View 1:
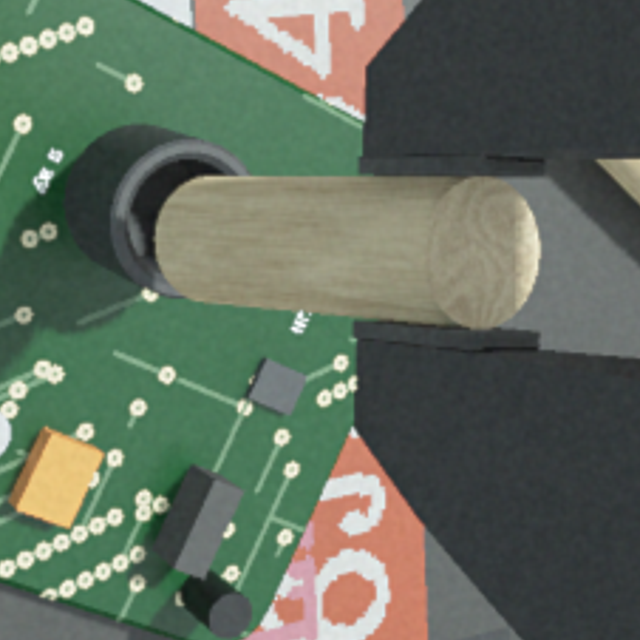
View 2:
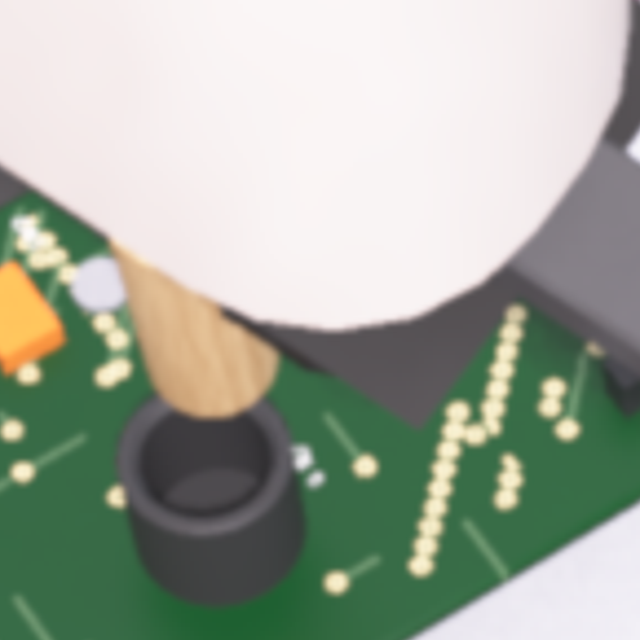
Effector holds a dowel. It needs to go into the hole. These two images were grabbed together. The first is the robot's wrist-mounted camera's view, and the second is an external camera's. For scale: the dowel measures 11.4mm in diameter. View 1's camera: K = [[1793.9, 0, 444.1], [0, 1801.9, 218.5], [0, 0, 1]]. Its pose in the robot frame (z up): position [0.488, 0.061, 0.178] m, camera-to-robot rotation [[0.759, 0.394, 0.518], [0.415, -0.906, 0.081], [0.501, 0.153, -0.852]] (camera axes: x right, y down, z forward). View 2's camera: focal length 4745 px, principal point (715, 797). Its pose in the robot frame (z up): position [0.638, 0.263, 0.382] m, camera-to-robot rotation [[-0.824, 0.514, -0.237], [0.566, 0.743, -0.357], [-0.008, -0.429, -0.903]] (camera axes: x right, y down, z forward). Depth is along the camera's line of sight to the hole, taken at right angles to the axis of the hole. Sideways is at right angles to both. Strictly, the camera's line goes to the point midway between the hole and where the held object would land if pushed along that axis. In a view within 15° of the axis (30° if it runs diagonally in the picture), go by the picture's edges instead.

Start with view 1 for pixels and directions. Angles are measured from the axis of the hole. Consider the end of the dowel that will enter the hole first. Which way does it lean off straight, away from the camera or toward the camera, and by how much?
Toward the camera, 6.0°
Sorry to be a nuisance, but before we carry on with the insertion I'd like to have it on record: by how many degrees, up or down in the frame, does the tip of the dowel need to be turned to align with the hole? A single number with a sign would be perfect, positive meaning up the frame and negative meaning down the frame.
+10.6°
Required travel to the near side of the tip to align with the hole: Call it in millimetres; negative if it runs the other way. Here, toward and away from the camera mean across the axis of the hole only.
-3
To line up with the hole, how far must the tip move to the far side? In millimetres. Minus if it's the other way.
3
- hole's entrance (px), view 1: (189, 220)
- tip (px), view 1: (209, 239)
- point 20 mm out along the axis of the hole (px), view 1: (275, 255)
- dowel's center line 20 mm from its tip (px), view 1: (341, 245)
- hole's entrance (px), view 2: (204, 454)
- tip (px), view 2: (212, 354)
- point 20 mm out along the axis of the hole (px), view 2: (179, 338)
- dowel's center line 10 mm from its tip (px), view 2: (202, 316)
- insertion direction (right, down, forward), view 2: [0.01, 0.43, 0.90]
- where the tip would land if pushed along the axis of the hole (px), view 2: (227, 428)
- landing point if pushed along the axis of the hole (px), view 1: (157, 217)
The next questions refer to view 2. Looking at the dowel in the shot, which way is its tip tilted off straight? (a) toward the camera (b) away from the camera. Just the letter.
b
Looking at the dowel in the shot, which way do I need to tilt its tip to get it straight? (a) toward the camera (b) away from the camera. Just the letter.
a
